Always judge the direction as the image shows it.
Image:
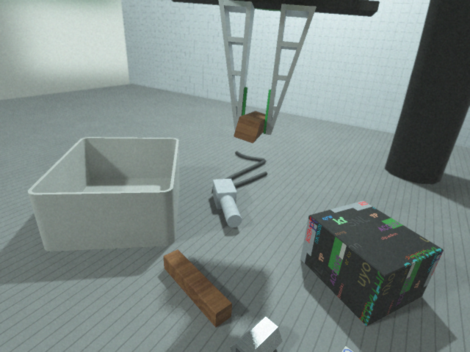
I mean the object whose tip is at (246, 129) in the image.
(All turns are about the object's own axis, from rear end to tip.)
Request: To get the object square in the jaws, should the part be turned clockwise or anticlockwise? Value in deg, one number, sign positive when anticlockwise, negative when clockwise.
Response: 11.3
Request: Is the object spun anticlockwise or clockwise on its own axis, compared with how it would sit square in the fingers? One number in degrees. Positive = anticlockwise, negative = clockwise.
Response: -11.3
